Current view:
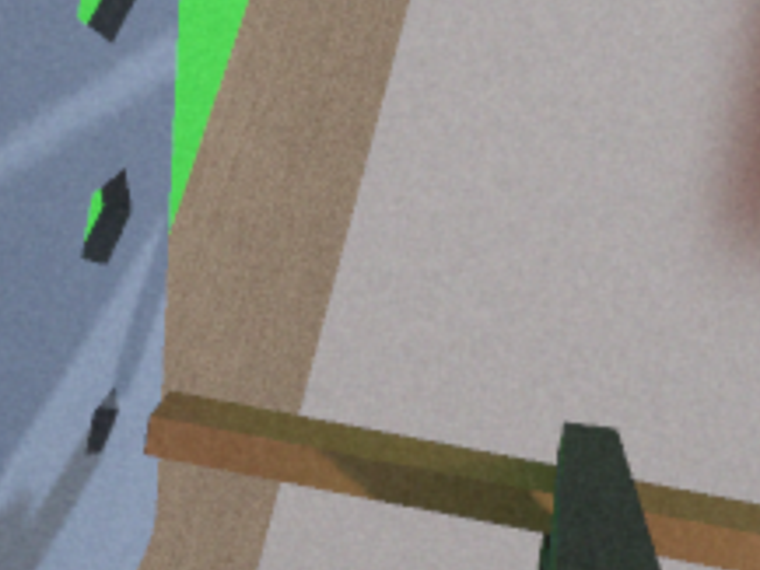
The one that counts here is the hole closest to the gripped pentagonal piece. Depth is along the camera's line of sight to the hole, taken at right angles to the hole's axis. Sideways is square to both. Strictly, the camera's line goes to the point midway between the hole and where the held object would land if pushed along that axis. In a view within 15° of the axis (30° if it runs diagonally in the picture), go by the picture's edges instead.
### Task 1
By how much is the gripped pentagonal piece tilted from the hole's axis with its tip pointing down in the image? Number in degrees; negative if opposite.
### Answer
0

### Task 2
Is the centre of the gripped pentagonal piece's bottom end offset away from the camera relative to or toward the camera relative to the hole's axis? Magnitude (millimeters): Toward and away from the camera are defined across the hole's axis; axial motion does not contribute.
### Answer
away, 1.2 mm

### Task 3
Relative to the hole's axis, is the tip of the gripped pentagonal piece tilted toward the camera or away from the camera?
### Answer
away

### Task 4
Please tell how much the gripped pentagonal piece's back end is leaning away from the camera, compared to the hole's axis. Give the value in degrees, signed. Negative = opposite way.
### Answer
-4
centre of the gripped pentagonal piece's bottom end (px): (158, 424)
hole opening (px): (103, 423)
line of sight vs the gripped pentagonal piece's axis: 68°
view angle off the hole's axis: 70°
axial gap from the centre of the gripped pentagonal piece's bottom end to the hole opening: 5.6 mm
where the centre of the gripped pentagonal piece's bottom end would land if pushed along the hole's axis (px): (110, 415)
